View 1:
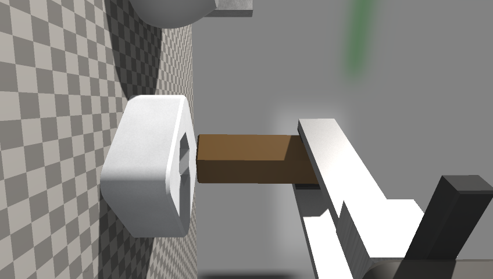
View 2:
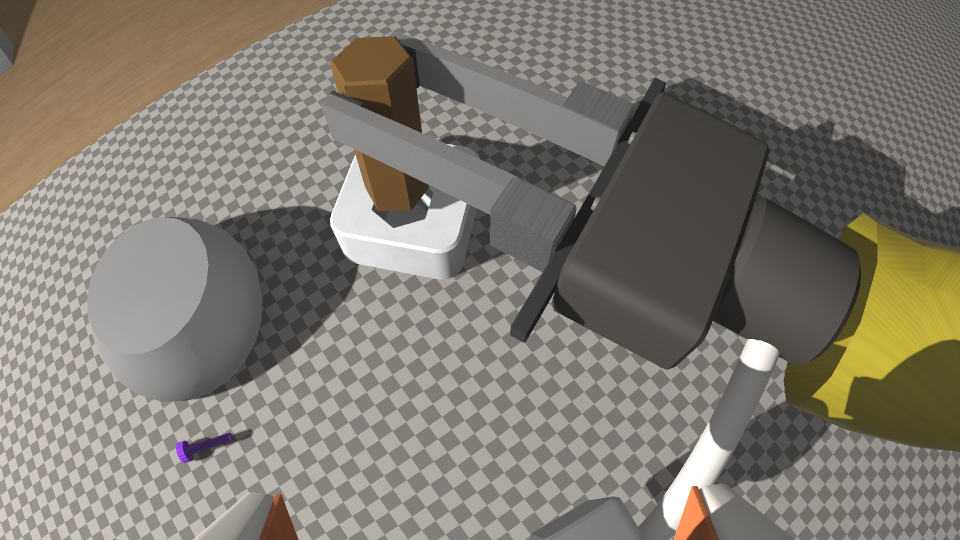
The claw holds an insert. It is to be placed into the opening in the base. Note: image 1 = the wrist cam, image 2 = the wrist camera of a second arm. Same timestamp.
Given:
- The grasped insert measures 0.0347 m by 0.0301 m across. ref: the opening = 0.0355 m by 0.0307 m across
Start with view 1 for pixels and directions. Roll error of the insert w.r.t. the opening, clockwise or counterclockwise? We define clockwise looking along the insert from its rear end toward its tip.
clockwise
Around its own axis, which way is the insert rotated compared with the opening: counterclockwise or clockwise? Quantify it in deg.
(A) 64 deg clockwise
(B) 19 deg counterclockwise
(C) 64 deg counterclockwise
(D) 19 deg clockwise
D
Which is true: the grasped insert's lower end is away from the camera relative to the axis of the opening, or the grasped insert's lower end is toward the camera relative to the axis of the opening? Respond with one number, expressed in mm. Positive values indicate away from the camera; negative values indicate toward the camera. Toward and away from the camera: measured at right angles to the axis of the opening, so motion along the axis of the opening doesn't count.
2
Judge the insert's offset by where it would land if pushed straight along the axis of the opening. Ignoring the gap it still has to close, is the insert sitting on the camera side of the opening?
No
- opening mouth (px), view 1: [184, 158]
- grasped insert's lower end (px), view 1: [199, 157]
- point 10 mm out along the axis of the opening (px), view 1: [200, 158]
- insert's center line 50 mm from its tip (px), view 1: [276, 158]
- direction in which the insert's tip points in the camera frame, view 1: [-1.00, -0.01, -0.03]
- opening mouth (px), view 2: [402, 200]
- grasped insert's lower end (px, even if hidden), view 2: [397, 188]
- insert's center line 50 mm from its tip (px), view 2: [384, 126]
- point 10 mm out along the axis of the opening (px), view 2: [400, 190]
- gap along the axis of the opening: 9 mm
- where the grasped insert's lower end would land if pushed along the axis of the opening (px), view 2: [399, 198]
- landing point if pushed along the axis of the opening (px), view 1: [185, 157]
